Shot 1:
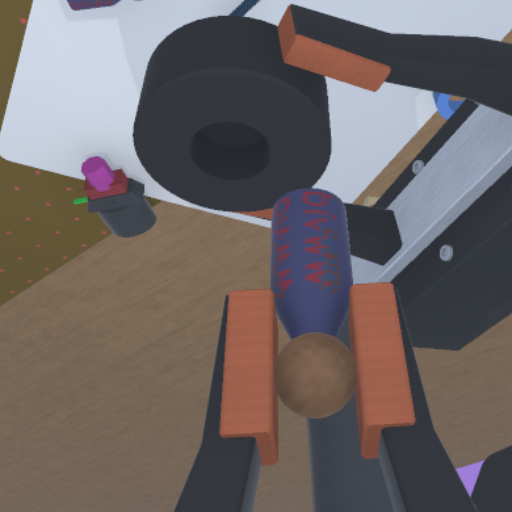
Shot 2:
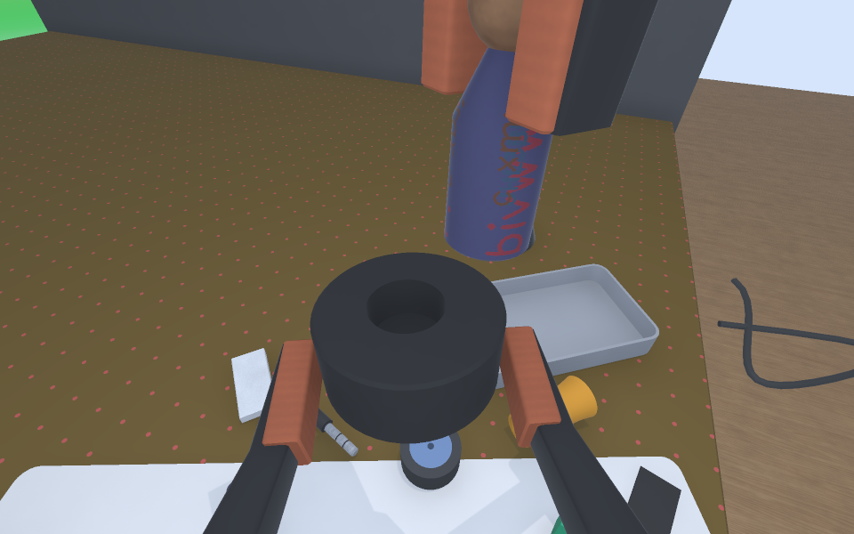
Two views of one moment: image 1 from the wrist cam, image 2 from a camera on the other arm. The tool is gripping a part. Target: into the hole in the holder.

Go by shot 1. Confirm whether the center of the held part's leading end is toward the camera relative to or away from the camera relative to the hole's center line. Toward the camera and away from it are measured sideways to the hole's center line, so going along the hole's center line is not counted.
toward
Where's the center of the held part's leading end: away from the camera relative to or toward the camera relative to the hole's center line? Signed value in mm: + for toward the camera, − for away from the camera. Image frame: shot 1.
9.1
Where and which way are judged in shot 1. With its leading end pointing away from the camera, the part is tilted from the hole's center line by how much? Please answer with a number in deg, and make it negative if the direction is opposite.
3
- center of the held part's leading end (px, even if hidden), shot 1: (309, 212)
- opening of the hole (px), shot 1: (230, 152)
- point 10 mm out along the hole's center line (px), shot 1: (228, 183)
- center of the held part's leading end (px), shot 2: (486, 238)
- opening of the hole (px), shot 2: (406, 304)
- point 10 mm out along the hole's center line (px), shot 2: (404, 271)
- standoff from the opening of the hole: 25.9 mm
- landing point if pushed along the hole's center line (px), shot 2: (476, 339)
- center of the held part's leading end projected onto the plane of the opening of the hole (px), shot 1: (305, 126)
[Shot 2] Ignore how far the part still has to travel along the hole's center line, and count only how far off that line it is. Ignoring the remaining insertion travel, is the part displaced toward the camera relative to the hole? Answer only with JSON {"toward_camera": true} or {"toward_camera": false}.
{"toward_camera": true}
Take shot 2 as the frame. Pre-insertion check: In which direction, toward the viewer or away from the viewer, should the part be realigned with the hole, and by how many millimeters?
Away from the viewer, 10.7 mm
